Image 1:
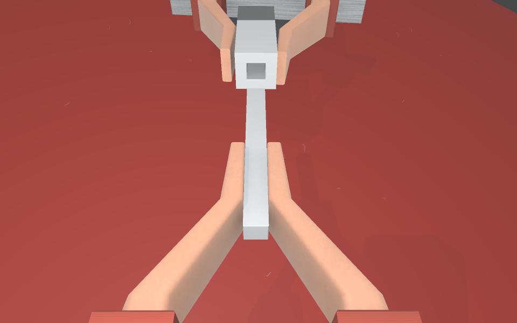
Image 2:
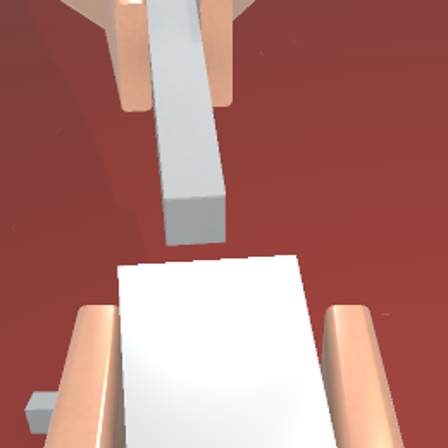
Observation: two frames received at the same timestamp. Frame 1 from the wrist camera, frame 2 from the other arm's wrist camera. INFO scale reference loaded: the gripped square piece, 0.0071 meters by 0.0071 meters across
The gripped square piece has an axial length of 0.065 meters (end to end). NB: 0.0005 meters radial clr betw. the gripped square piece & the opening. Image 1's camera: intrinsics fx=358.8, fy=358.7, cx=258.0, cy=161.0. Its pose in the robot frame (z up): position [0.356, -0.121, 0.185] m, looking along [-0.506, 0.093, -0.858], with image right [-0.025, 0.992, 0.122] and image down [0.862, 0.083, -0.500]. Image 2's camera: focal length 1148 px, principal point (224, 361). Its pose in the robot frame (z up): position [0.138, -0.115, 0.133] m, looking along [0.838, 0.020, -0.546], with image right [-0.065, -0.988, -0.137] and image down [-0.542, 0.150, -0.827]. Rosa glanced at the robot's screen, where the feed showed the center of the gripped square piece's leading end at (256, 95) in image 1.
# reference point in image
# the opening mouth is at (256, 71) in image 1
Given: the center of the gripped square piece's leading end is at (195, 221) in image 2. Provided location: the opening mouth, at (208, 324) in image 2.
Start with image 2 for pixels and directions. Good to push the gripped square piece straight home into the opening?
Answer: Yes. It's lined up and straight, so guide it straight in.
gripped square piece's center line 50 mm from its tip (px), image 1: (255, 192)
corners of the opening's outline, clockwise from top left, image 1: (246, 63), (265, 63), (265, 79), (246, 79)
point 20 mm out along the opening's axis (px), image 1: (256, 99)
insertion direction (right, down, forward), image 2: [0.09, 0.72, -0.69]
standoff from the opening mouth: 17.4 mm
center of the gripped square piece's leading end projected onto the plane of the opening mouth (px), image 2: (208, 324)
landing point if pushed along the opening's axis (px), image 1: (256, 71)
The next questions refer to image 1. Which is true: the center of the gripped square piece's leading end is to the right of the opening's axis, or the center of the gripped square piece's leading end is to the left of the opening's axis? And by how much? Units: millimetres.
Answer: 0.0 mm
